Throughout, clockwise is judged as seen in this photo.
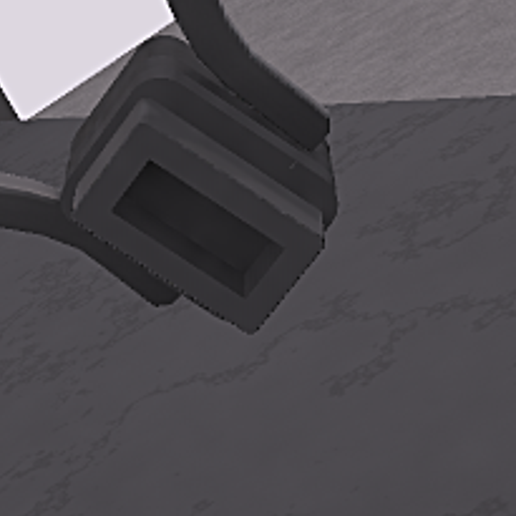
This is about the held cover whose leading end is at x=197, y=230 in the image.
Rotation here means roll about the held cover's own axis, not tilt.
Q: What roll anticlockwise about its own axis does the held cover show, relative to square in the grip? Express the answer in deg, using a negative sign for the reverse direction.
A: 4.6
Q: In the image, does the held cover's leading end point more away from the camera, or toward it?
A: toward
